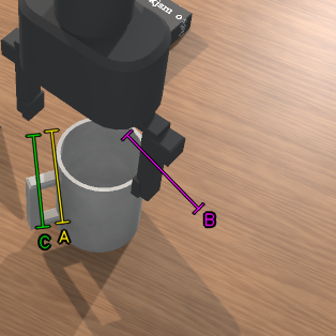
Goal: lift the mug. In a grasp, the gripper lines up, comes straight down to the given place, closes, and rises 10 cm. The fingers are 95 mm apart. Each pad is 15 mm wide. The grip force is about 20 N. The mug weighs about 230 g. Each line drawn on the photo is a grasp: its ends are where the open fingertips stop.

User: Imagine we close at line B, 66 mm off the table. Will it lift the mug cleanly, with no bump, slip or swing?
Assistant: No
